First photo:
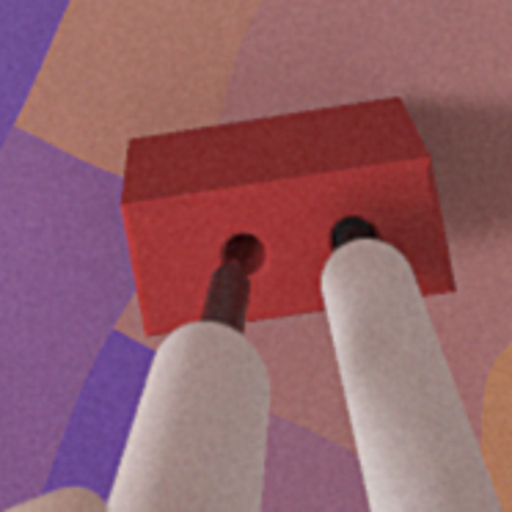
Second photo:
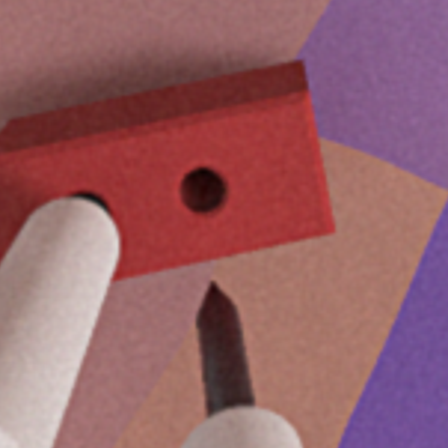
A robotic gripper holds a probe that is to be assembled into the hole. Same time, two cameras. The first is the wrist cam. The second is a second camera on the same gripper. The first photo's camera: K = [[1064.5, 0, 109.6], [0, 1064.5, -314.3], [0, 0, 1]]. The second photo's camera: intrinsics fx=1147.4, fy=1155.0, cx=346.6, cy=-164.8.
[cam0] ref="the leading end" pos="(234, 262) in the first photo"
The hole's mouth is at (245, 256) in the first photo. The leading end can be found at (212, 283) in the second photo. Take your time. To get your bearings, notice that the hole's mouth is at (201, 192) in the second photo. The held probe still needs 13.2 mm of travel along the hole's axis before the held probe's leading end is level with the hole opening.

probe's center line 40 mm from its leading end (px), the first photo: (199, 439)
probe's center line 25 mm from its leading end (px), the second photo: (233, 425)

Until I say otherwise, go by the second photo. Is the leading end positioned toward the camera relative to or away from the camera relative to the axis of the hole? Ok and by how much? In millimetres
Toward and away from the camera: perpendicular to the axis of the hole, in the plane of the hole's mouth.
away, 6 mm

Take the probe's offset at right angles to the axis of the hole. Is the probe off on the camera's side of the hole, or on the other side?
the other side
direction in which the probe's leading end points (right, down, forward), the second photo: [-0.19, -0.14, 0.97]

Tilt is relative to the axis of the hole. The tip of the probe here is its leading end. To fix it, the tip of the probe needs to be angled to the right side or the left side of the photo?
It needs to be angled to the right side.

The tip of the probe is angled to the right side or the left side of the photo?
It is angled to the left side.

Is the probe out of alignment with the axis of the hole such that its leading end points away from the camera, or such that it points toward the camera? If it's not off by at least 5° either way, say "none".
toward

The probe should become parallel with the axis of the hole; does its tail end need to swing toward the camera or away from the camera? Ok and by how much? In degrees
toward, 7°
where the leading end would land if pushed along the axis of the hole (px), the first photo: (230, 208)
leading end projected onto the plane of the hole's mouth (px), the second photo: (217, 243)
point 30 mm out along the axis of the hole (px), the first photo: (260, 407)
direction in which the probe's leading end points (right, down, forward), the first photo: [0.19, 0.14, 0.97]
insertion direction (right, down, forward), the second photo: [-0.07, 0.00, 1.00]
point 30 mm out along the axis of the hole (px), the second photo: (185, 284)

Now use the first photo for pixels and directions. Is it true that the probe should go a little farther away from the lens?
Yes
